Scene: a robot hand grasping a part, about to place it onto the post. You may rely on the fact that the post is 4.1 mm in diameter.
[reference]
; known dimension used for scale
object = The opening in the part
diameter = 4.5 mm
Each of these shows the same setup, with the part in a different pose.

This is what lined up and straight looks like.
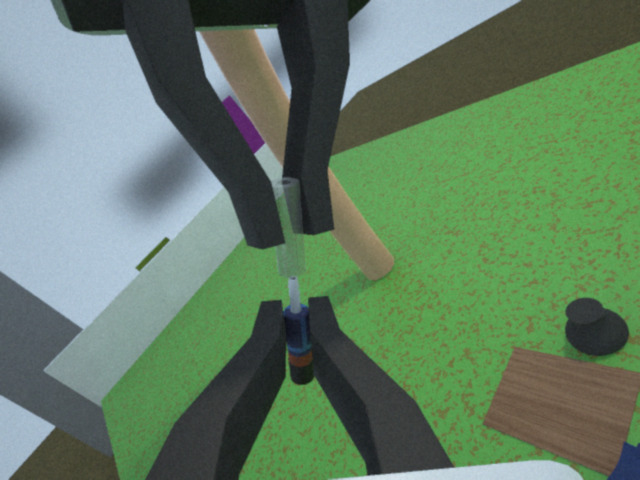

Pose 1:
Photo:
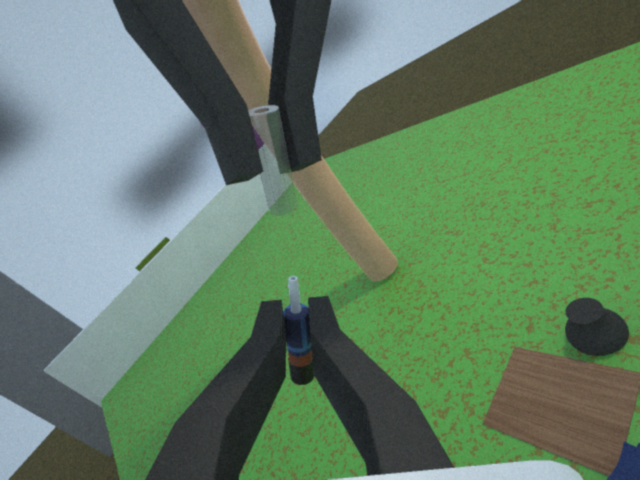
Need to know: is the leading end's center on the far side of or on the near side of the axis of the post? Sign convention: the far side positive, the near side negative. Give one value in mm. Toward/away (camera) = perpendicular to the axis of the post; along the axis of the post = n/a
+4.2
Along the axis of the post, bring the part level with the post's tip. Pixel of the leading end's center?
[290, 272]
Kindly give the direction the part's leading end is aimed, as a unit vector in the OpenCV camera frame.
[0.15, 0.82, 0.56]

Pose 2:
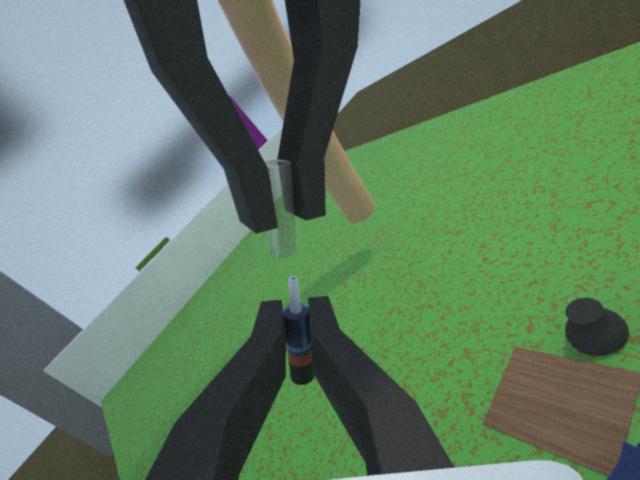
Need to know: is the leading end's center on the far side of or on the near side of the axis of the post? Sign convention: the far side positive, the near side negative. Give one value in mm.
+6.9
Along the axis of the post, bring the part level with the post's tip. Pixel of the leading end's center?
[284, 269]
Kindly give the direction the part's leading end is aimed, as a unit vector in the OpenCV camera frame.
[0.03, 0.90, 0.44]

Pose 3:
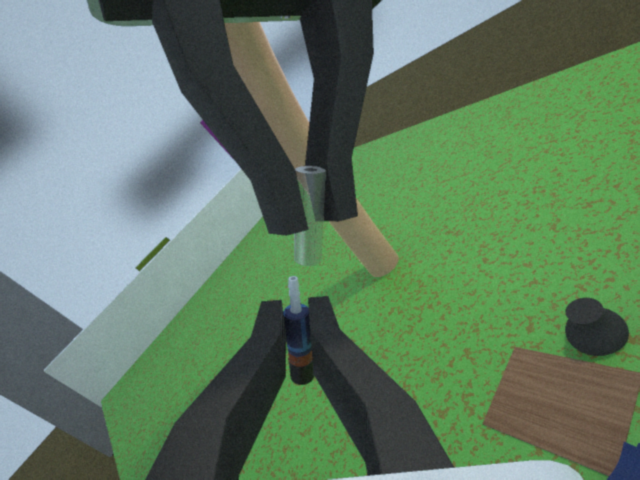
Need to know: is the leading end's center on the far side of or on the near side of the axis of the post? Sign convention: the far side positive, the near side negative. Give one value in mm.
+2.4
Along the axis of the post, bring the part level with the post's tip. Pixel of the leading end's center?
[309, 273]
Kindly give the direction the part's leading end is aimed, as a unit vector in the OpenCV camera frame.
[-0.03, 0.91, 0.40]

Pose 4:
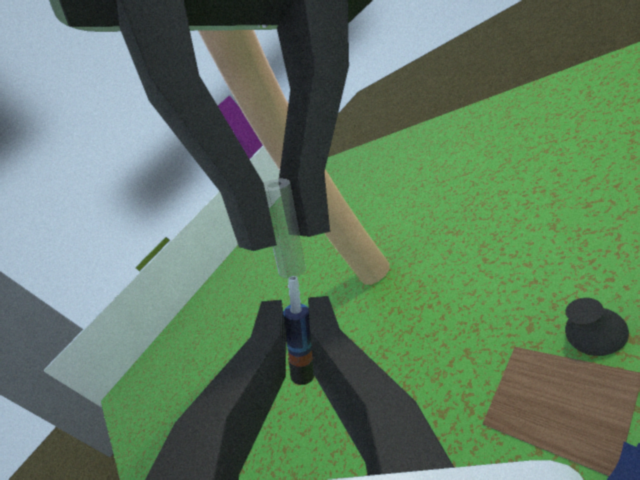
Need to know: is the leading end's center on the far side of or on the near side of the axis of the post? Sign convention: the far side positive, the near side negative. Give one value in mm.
-0.1
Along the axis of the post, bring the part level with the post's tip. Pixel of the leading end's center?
[293, 278]
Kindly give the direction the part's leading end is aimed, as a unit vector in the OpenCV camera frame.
[0.15, 0.86, 0.48]

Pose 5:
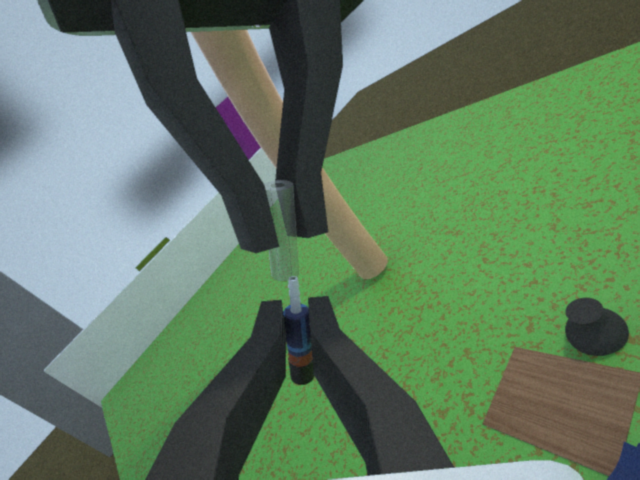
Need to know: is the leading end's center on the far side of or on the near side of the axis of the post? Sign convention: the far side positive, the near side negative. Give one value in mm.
-1.1
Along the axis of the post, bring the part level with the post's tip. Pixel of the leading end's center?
[286, 281]
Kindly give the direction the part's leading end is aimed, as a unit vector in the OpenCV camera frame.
[0.04, 0.89, 0.45]

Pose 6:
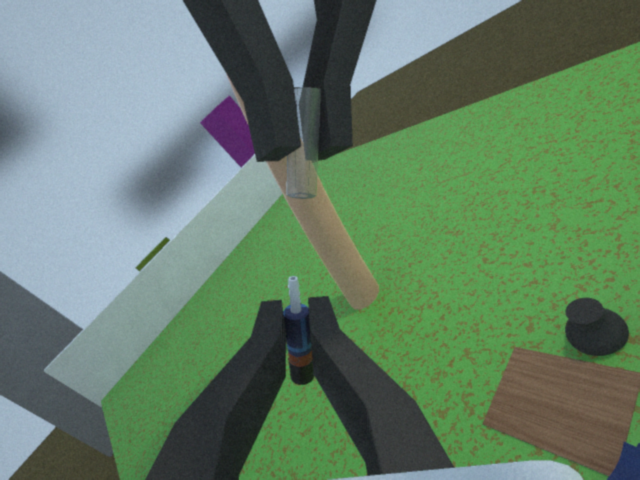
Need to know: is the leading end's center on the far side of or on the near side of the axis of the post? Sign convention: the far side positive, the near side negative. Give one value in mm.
+2.1
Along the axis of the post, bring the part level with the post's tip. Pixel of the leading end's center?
[307, 274]
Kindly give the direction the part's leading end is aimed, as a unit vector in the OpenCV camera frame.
[-0.04, 0.95, 0.32]

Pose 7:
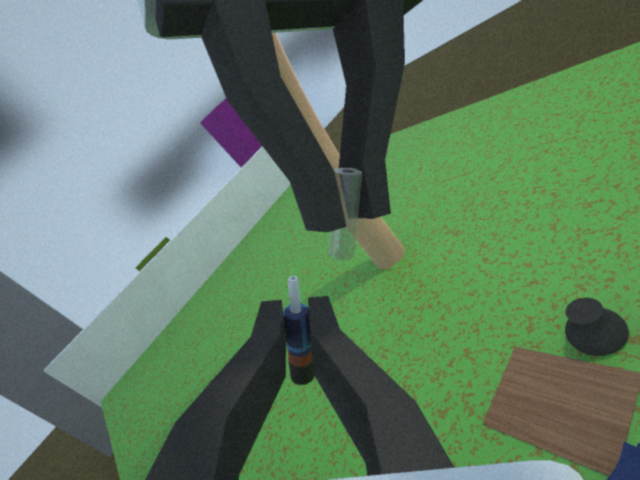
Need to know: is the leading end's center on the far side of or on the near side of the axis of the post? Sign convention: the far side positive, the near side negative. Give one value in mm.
+12.5
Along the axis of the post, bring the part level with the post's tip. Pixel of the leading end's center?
[341, 257]
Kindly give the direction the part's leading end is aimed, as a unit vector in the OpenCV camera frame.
[-0.04, 0.91, 0.41]
